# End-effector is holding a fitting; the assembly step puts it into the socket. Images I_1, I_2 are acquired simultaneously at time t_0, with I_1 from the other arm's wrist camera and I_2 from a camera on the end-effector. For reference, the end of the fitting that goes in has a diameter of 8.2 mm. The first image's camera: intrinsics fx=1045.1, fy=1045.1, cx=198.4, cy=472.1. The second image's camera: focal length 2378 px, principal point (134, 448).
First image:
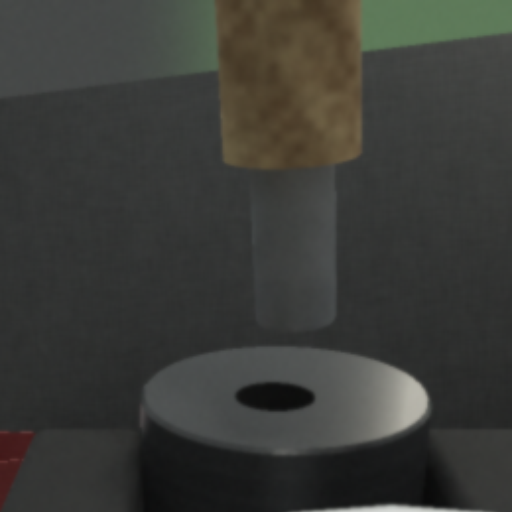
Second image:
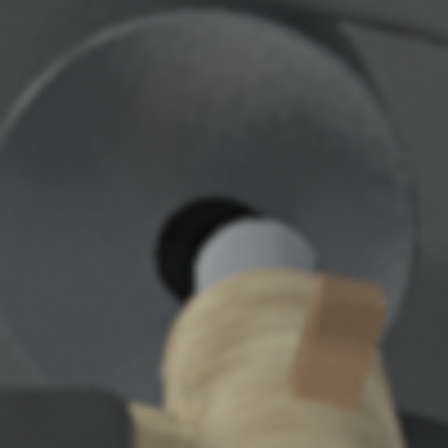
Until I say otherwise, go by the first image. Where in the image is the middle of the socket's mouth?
(275, 396)

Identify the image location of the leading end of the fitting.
(295, 319)

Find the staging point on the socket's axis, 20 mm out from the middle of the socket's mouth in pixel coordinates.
(281, 208)

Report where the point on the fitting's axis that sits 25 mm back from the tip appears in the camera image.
(289, 57)

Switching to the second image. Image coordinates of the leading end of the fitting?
(256, 276)

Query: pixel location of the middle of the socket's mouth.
(214, 255)

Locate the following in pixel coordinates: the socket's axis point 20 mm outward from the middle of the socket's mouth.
(225, 342)

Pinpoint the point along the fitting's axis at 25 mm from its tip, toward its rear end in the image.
(279, 427)

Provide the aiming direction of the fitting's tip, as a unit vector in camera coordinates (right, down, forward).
[-0.01, -0.41, 0.91]

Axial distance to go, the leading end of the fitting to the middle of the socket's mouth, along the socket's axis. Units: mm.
9.2 mm

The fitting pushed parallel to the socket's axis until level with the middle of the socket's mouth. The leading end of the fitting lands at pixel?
(250, 239)

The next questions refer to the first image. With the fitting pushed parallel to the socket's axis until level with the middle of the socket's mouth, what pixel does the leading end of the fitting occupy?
(292, 403)

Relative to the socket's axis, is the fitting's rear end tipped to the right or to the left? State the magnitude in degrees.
left, 4 degrees

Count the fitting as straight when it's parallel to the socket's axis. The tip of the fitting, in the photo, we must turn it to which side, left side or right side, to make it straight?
left

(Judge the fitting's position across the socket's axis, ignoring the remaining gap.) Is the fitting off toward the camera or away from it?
toward

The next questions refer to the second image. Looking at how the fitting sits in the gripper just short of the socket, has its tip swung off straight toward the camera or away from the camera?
Its tip has swung 4° toward the camera.

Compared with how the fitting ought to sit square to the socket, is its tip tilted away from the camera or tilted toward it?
Toward it
